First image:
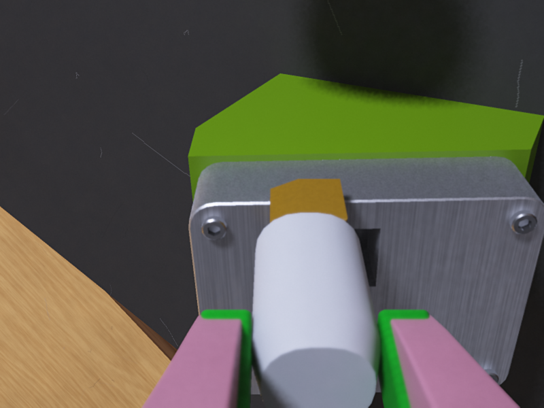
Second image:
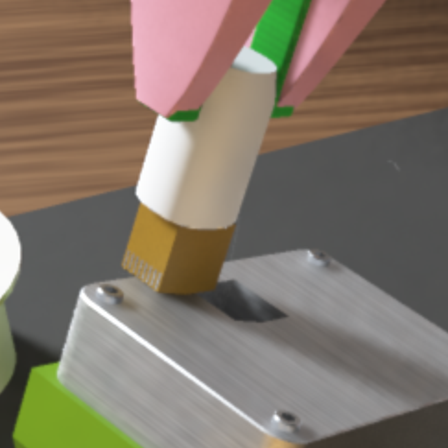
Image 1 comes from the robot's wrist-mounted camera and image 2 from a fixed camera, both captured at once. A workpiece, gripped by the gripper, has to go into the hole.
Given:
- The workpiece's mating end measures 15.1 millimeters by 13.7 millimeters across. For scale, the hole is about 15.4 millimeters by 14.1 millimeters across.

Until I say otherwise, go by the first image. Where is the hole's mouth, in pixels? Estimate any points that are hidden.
(345,259)
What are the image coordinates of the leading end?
(304,210)
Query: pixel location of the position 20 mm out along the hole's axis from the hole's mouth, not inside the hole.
(356,323)
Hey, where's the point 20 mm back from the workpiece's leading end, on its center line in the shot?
(308,271)
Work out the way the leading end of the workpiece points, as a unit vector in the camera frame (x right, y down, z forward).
[0.00, -0.52, 0.85]
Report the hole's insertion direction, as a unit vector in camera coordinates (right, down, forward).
[0.00, -0.52, 0.85]
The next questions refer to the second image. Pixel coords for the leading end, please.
(164,276)
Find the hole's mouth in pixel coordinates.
(238,302)
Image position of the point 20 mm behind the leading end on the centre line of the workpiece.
(193,183)
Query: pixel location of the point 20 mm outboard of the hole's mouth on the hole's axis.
(269,210)
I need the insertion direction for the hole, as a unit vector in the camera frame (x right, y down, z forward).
[-0.31, 0.84, 0.45]
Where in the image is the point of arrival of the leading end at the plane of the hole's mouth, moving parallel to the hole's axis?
(164,276)
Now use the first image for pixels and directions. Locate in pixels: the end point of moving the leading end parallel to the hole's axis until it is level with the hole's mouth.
(304,210)
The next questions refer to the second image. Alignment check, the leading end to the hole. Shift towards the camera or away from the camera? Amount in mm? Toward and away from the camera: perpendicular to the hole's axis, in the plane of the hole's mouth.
0.3 mm towards
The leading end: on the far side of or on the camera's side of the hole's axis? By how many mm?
0.3 mm to the far side
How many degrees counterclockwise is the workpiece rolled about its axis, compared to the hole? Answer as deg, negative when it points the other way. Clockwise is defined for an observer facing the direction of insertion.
-1
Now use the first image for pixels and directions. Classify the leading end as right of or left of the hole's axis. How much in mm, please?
7.2 mm left
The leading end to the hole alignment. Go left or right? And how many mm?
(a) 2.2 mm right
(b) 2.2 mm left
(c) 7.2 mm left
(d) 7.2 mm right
d
